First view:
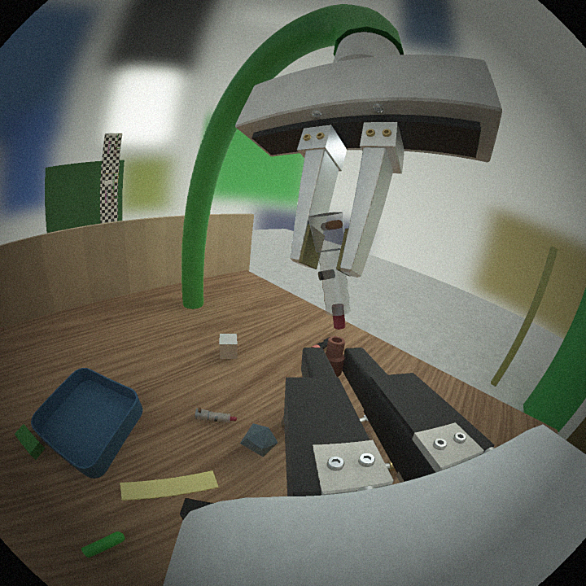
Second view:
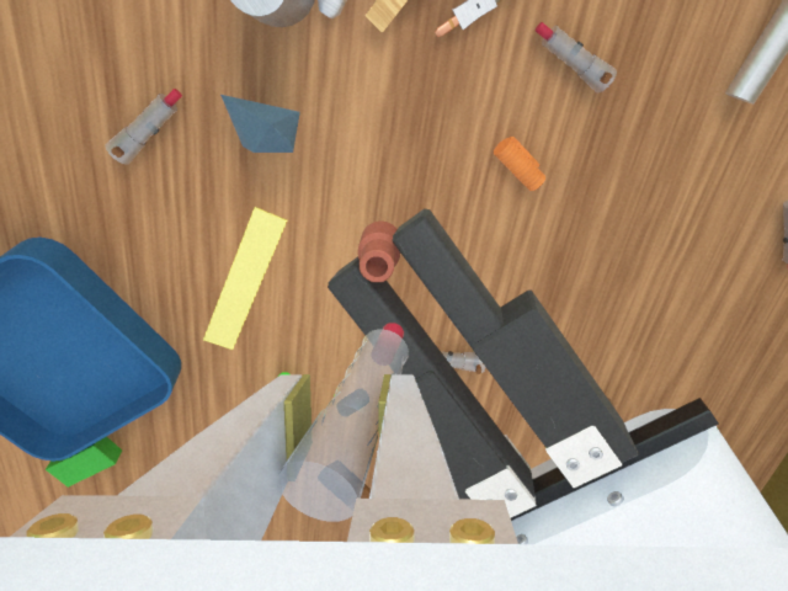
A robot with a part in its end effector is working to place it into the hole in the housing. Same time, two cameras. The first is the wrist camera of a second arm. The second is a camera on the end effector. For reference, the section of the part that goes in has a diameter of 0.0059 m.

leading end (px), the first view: (339, 327)
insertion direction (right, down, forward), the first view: [-0.08, 0.96, 0.28]
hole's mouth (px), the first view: (336, 339)
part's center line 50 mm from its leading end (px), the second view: (327, 471)
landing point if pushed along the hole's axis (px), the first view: (335, 351)
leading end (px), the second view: (393, 331)
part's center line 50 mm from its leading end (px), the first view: (327, 225)
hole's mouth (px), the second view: (376, 266)
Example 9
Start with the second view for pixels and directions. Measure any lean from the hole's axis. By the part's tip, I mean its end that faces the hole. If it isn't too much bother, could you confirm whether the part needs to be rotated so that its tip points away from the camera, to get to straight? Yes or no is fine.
Yes
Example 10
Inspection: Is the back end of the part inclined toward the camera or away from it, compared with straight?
The back end is inclined 7° away from the camera.
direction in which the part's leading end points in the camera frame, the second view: [0.26, -0.50, 0.83]
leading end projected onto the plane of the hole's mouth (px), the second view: (395, 307)
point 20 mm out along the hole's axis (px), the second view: (371, 297)
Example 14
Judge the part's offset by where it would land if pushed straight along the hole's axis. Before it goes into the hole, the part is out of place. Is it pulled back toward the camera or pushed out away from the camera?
Pushed out
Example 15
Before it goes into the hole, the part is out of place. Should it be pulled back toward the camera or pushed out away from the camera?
Pulled back
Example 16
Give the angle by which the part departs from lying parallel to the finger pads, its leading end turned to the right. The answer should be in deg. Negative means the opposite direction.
13
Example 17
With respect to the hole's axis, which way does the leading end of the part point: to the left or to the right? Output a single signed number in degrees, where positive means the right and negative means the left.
12
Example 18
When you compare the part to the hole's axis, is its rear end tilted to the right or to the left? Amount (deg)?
left, 12°
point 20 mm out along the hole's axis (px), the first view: (342, 307)
